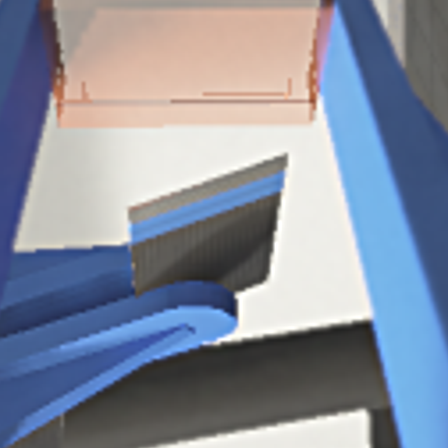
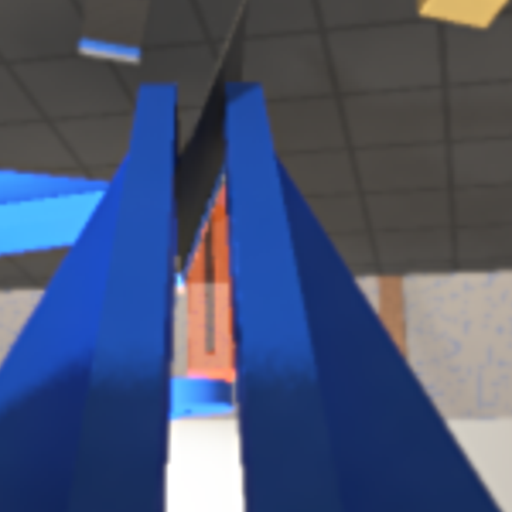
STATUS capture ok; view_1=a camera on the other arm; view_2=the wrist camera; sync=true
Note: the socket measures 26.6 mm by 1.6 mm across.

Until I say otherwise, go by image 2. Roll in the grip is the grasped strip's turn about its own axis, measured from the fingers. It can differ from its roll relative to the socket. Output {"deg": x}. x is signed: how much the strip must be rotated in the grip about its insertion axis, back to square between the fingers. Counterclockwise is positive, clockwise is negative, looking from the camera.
{"deg": 20.4}
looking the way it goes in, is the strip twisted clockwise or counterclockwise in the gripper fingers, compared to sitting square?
clockwise
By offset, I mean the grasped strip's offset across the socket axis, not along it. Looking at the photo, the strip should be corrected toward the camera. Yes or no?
Yes
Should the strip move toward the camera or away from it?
toward
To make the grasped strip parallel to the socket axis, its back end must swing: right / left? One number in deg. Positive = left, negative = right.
0.0
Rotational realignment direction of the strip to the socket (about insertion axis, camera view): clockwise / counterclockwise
counterclockwise
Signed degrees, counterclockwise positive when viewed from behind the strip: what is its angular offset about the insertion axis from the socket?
-20.4
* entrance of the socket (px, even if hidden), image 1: [187, 102]
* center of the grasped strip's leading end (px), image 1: [209, 181]
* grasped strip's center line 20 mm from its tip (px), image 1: [207, 244]
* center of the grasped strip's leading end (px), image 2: [209, 216]
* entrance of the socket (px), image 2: [209, 272]
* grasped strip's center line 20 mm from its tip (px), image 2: [209, 167]
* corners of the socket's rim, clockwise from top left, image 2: [204, 201], [213, 200], [215, 350], [206, 350]
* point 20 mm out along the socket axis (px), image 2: [210, 237]
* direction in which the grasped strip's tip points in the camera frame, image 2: [-0.03, 0.48, 0.87]
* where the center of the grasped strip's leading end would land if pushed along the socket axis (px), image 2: [208, 253]
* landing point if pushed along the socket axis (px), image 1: [212, 102]
